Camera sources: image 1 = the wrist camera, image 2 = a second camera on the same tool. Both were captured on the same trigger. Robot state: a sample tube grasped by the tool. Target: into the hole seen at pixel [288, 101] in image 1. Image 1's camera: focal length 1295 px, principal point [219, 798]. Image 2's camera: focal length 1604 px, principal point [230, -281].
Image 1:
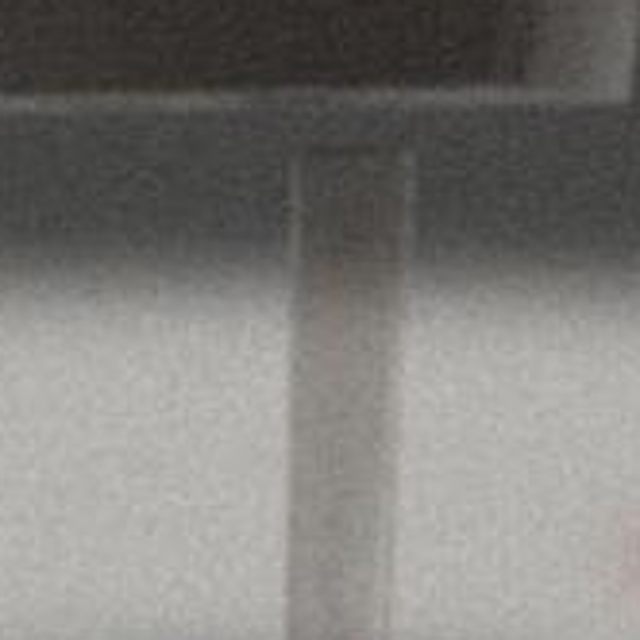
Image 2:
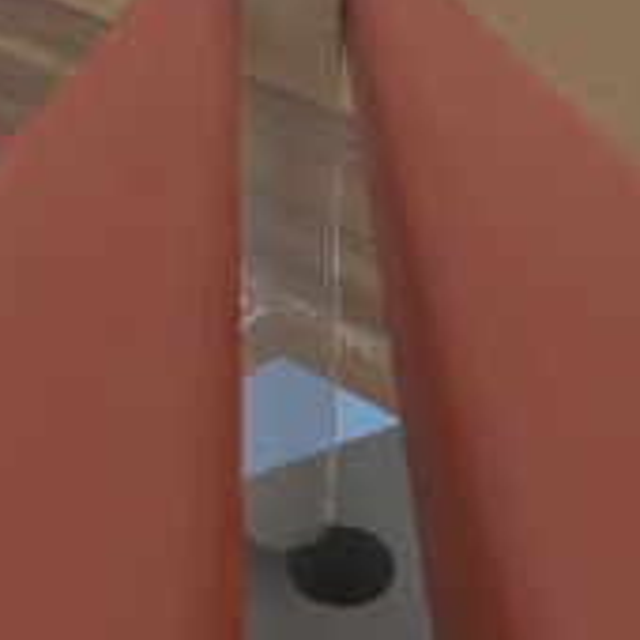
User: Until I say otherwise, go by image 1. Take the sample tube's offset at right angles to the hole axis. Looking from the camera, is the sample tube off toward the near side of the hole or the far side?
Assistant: Far side
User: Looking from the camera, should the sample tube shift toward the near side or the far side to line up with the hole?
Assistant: Near side
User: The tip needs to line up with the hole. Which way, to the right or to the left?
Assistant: left
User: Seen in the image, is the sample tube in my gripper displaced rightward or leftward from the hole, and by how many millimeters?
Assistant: Rightward, 4.7 mm
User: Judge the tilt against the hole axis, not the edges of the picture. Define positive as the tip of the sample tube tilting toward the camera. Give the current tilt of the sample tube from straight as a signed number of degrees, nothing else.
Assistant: -4
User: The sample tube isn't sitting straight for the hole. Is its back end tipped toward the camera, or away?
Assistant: Toward
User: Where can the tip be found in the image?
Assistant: [353, 151]
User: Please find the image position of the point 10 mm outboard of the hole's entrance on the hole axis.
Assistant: [285, 257]
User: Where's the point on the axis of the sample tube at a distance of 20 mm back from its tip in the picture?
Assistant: [343, 439]
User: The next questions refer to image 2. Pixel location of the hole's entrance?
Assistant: [339, 564]
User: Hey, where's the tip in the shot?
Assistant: [284, 515]
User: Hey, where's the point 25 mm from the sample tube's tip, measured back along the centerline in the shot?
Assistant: [287, 280]
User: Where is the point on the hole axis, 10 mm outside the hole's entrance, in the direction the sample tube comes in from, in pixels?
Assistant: [341, 467]
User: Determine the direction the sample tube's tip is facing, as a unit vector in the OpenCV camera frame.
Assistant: [0.00, 0.95, 0.30]
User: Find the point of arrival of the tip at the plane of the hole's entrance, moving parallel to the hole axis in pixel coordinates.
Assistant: [284, 544]
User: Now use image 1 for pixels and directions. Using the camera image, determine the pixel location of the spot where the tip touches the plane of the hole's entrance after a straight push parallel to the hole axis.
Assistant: [355, 102]
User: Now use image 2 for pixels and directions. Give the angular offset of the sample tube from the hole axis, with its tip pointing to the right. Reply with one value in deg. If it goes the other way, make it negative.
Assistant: 0
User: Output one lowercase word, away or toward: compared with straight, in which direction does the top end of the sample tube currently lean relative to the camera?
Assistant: toward
